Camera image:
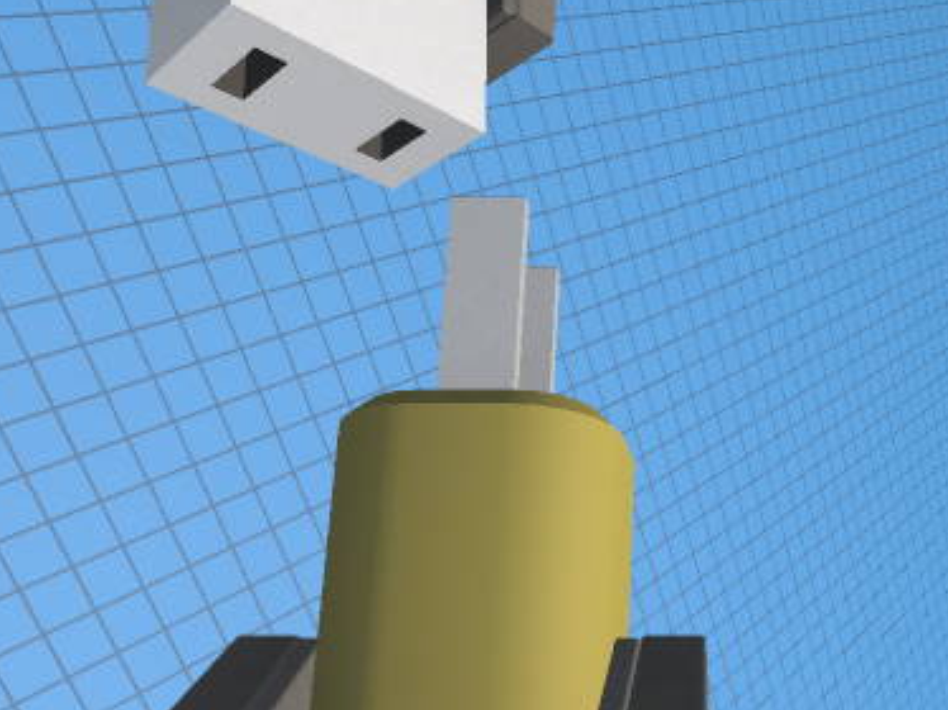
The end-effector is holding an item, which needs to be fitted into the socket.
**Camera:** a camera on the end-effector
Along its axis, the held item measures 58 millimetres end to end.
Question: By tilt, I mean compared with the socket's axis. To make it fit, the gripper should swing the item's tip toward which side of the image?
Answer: Left

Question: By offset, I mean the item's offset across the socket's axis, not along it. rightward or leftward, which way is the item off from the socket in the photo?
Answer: rightward

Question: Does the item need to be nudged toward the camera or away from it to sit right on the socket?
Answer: Toward it

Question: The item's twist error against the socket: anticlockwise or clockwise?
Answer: The twist error is clockwise.

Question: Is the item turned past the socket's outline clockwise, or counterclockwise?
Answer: clockwise

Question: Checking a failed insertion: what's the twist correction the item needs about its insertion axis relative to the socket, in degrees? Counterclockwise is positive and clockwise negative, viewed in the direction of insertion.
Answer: 38°
